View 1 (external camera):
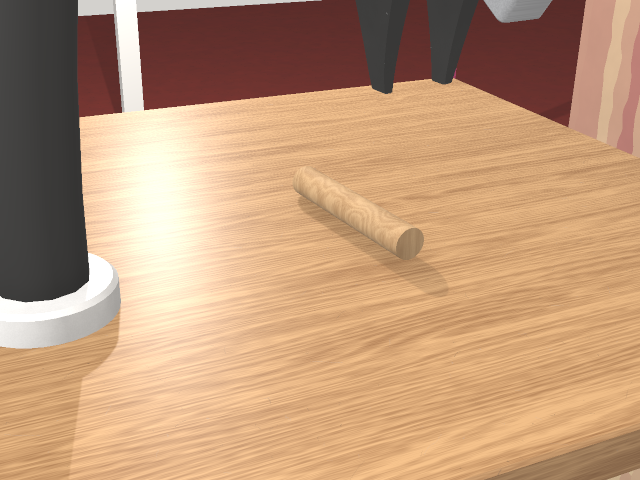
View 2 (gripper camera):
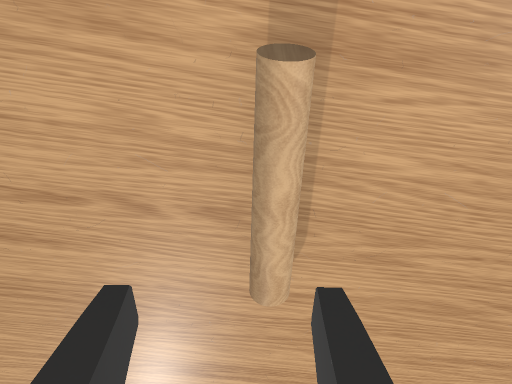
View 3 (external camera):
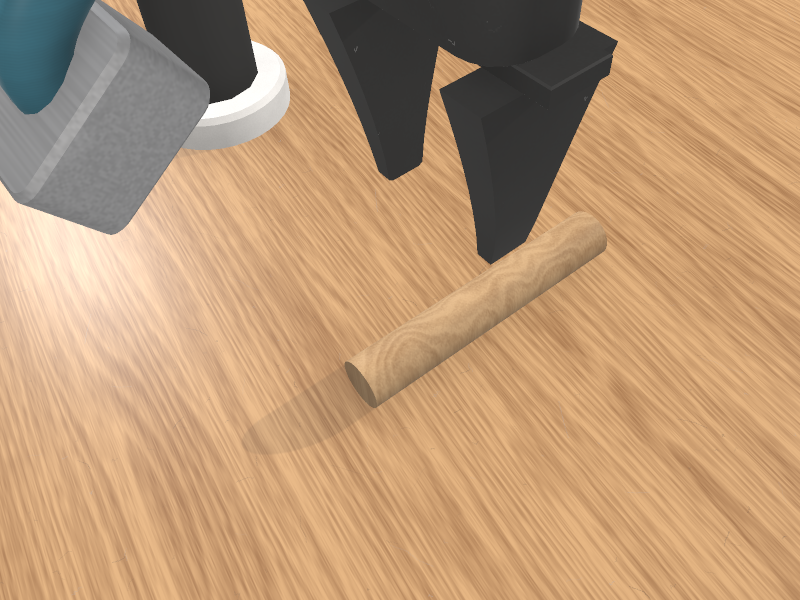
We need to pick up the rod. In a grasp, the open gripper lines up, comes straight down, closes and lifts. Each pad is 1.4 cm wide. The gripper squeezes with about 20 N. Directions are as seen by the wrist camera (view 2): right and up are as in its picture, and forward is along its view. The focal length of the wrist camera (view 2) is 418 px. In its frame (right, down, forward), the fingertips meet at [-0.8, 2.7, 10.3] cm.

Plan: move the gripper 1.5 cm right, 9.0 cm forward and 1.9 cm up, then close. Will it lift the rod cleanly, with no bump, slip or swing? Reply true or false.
false
